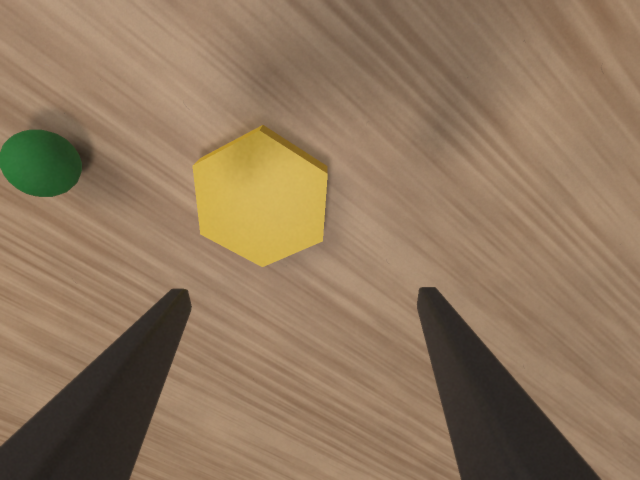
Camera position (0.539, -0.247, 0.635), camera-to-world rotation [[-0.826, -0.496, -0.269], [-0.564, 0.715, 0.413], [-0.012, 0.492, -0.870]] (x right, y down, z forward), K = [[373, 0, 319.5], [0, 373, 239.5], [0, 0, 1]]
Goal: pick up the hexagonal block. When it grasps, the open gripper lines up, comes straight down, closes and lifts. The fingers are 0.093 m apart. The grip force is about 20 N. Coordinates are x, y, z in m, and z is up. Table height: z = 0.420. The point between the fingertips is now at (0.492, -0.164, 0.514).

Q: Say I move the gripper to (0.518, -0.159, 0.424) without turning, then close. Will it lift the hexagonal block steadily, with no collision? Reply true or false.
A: true
